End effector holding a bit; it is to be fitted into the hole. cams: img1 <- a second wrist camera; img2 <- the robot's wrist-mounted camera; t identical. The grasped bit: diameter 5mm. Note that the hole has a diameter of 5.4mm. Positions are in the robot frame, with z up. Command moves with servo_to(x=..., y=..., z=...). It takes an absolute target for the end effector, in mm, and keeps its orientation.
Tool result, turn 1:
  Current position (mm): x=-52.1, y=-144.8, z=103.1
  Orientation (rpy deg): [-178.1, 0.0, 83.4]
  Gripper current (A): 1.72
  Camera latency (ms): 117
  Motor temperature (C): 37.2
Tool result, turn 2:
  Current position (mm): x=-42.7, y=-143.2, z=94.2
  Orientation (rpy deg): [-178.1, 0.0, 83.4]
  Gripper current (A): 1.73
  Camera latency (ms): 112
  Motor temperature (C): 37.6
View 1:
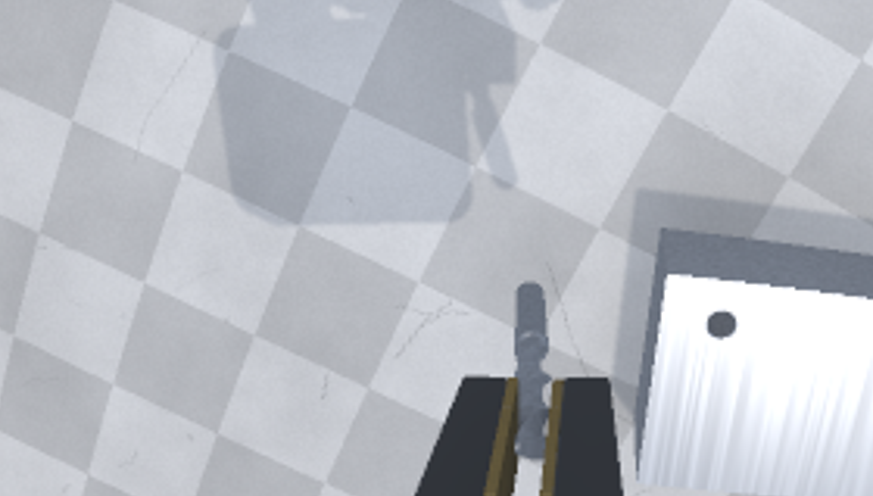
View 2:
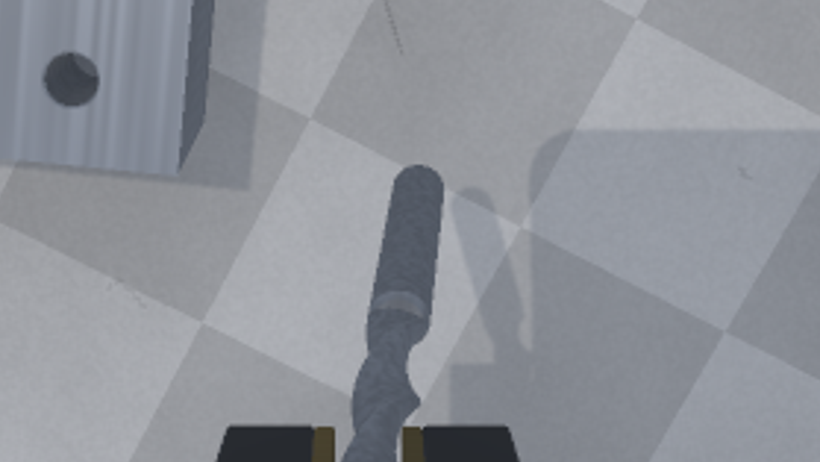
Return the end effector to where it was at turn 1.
servo_to(x=-52.1, y=-144.8, z=103.1)
